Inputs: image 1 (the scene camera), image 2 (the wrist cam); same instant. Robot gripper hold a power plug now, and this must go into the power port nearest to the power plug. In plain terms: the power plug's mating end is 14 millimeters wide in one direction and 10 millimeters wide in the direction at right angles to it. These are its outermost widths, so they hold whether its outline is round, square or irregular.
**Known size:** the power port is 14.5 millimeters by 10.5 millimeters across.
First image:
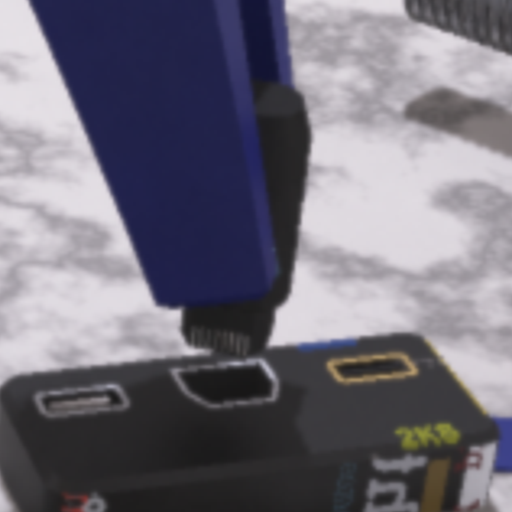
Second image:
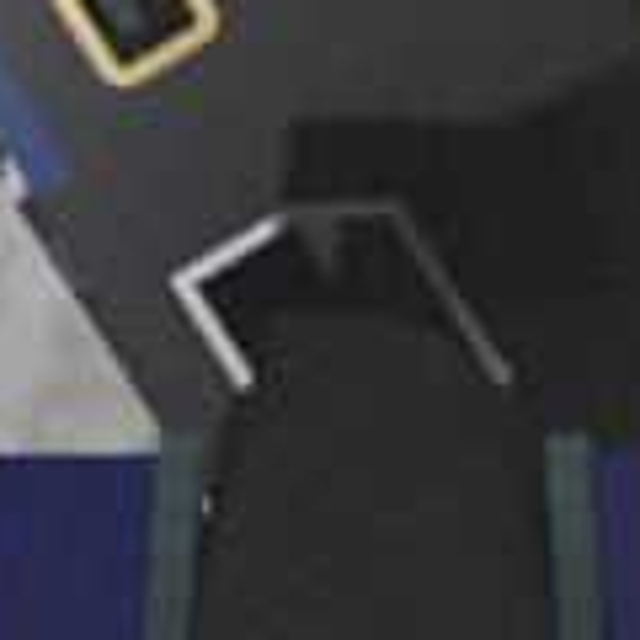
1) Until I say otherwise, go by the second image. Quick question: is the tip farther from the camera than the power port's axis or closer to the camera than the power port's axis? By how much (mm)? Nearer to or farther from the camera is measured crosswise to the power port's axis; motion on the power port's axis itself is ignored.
1.6 mm farther
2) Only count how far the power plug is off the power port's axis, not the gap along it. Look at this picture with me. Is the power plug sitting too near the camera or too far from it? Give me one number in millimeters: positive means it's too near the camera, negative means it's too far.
-1.6 mm
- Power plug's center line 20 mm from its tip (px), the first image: (238, 223)
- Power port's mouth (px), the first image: (229, 384)
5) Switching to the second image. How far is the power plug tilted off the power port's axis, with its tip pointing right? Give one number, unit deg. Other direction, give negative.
0
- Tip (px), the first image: (224, 337)
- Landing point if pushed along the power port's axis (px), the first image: (218, 385)
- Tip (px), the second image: (373, 449)
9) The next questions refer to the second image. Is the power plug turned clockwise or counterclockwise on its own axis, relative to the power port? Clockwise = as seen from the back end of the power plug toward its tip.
Clockwise
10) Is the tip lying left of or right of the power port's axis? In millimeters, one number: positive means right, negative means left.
1.0
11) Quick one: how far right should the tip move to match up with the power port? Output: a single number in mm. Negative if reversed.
-1.0
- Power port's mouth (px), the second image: (353, 347)
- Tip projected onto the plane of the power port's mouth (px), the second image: (373, 377)
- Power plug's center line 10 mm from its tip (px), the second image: (373, 543)
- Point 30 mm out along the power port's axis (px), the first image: (250, 214)
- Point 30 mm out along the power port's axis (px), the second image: (349, 628)
